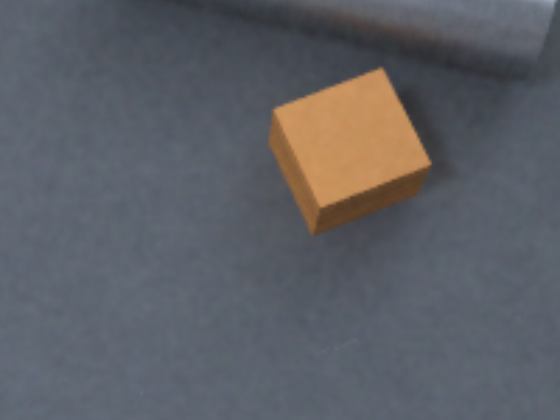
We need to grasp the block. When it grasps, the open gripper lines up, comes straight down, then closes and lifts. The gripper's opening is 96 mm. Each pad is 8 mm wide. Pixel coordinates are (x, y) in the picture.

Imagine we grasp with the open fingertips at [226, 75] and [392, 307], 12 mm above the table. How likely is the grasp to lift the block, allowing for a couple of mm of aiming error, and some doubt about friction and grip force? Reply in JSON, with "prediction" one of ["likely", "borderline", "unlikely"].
{"prediction": "likely"}
